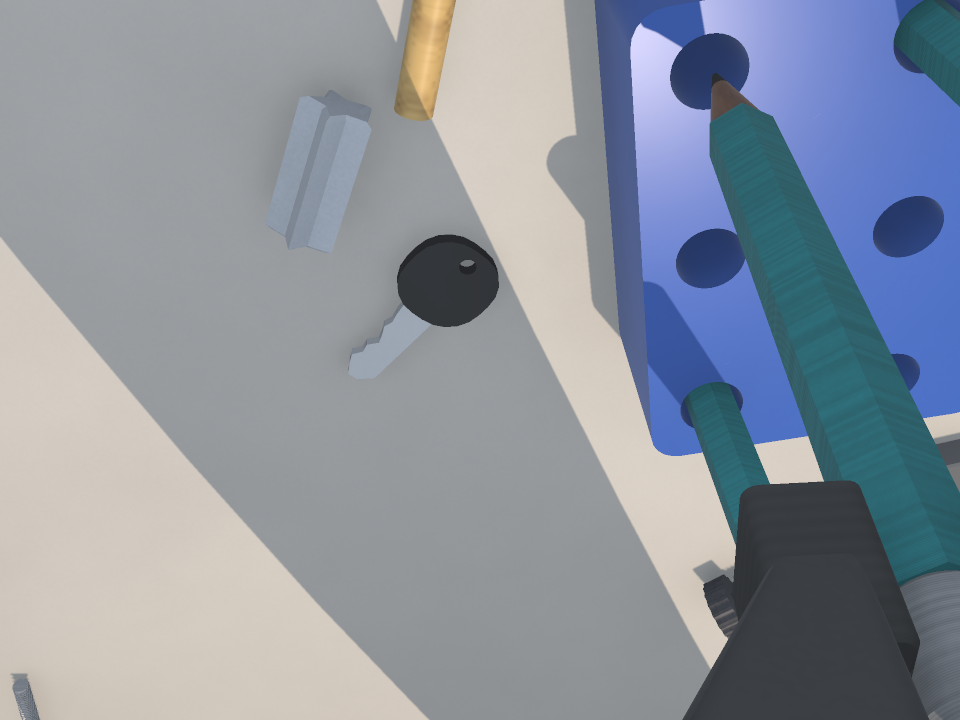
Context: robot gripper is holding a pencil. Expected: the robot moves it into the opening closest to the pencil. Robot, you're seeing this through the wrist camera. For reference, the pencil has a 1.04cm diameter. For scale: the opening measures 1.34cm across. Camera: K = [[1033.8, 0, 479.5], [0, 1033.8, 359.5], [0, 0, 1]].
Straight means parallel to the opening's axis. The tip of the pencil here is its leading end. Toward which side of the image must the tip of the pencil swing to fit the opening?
Left
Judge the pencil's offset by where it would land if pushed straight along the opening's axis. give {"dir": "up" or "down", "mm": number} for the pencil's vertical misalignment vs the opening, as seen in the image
{"dir": "up", "mm": 1}
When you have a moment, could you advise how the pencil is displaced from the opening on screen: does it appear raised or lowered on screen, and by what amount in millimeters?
Raised, 1 mm
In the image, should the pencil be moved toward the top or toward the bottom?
Bottom
